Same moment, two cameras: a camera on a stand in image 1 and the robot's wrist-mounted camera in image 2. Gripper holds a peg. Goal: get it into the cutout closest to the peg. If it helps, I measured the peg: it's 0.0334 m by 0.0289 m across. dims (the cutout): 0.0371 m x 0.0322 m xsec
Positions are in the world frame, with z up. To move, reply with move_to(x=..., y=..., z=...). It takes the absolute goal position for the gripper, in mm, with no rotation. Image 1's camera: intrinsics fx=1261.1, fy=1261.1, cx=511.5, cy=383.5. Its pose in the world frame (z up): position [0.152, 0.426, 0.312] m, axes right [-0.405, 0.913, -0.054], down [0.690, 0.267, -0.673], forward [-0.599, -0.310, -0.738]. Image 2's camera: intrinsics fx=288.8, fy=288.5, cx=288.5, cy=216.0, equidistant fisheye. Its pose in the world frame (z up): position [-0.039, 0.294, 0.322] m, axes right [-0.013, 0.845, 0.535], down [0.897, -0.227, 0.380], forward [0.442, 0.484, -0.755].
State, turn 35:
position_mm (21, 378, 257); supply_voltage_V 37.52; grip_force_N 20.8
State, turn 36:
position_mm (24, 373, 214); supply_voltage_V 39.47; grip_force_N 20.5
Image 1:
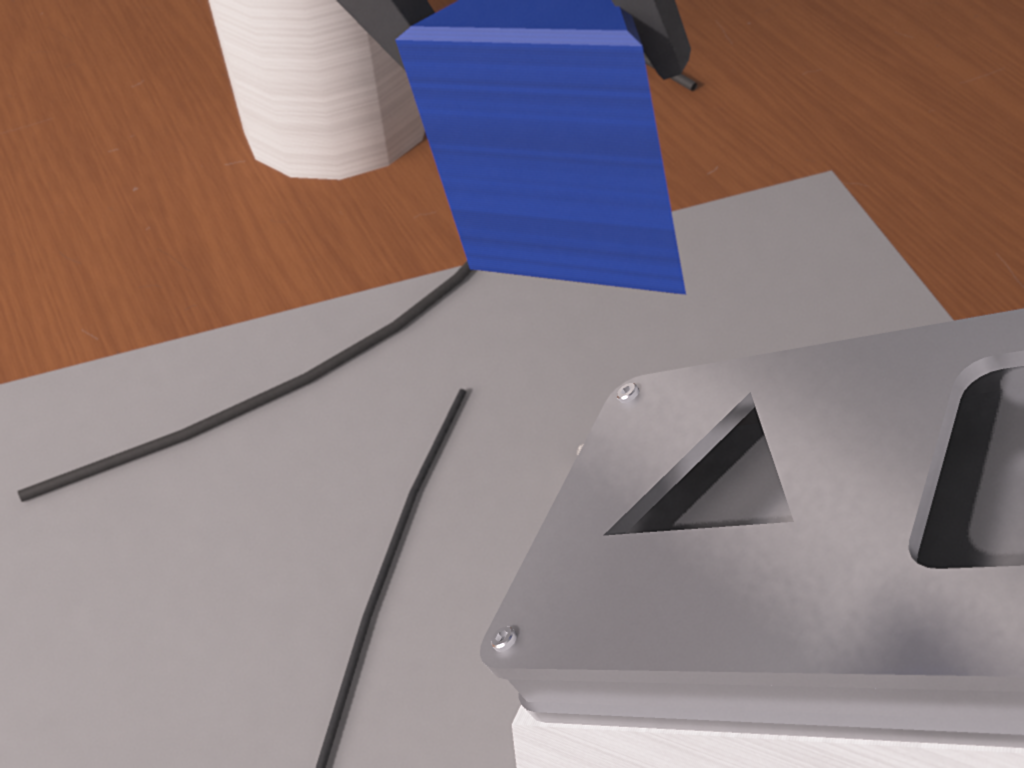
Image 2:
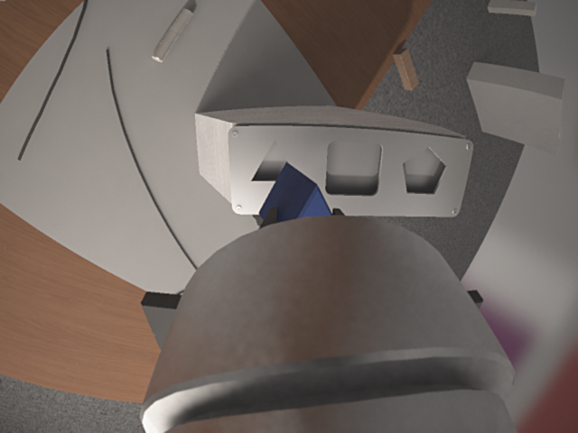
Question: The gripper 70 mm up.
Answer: move_to(x=24, y=373, z=284)

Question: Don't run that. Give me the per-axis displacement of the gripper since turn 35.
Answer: (3, -5, -43)
